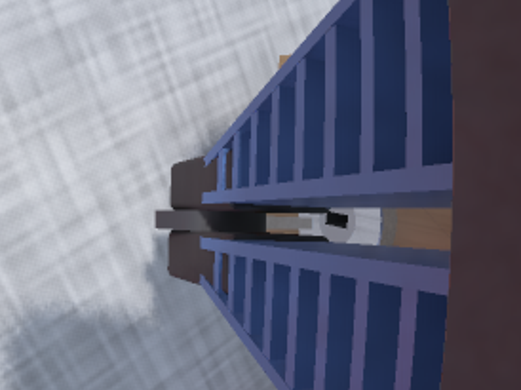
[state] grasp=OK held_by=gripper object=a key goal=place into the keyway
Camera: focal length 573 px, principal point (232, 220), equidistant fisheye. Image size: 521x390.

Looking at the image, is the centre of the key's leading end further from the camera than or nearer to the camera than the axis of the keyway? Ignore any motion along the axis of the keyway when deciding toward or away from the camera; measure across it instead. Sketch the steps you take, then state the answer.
Tip at (309, 223), keyway at (336, 219)
Gap along the axis ≈ 14.1 mm
Pushed straight in, it lands at (349, 222)
Its miss has a component of 12.4 px nearer to the camera
Scale that way ≈ 2.96 px/mm
Offset = 12.4 / 2.96 = 4.2 mm
Final answer: nearer

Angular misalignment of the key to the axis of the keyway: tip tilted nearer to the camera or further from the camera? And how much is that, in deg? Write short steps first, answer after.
If it were straight, the key would be seen about 45° from end-on
It's seen about 41° from end-on
Its rear end leans 45 - 41 = 4° nearer to the camera, so its tip points further from the camera
Final answer: 4° further

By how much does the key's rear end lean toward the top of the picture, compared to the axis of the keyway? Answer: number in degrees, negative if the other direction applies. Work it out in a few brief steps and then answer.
Tip at (309, 223)
30 mm back along its center line: (207, 220)
If it were straight, that would be at (201, 226)
The difference has a component of 5.7 px toward the top of the picture
At about 5.09 px/mm, that's 5.7 / 5.09 = 1.1 mm
Its rear end leans asin(1.1 / 30) = 2° that way, so its tip points toward the bottom of the picture
Final answer: 2

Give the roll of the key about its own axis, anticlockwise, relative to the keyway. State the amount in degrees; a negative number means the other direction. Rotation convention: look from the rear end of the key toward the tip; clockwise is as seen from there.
8

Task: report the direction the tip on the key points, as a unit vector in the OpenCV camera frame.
[0.75, 0.02, 0.66]

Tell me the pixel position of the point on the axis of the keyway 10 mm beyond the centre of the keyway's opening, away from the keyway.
(308, 220)

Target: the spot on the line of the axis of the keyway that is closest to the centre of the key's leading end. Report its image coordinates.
(296, 220)
